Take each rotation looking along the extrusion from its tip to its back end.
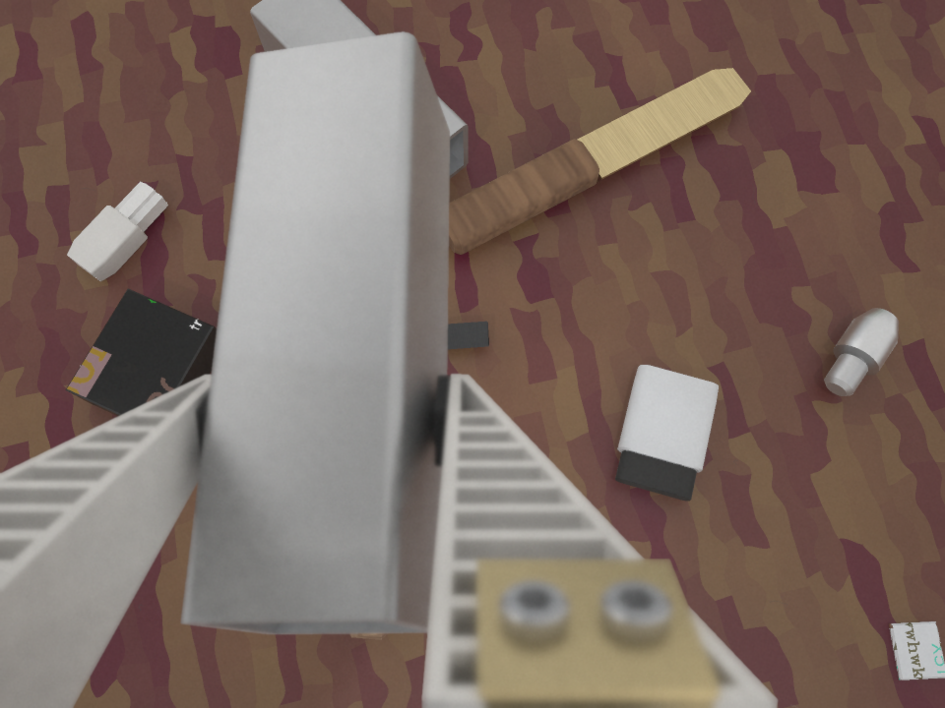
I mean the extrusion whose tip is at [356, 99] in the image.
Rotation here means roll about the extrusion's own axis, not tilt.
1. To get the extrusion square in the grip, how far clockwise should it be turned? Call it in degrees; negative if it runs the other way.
-11
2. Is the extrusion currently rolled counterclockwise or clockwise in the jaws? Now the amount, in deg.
Clockwise, 11°
